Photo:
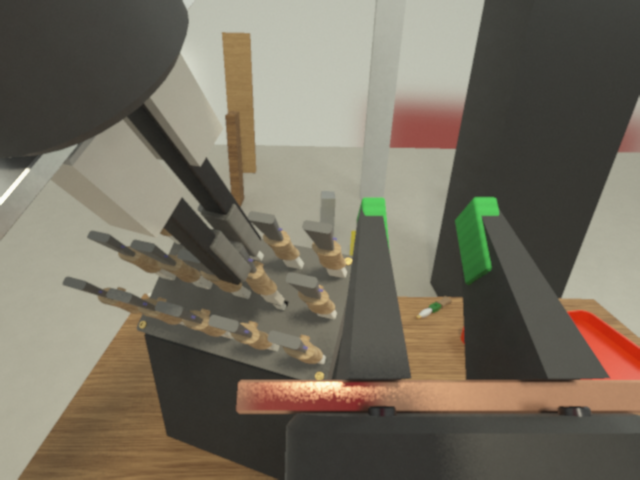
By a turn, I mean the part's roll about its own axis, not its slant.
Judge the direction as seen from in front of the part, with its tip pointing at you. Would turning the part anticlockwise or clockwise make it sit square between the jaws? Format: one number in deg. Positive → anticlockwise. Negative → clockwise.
0
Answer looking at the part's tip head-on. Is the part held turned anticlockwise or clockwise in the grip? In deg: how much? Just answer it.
0 degrees
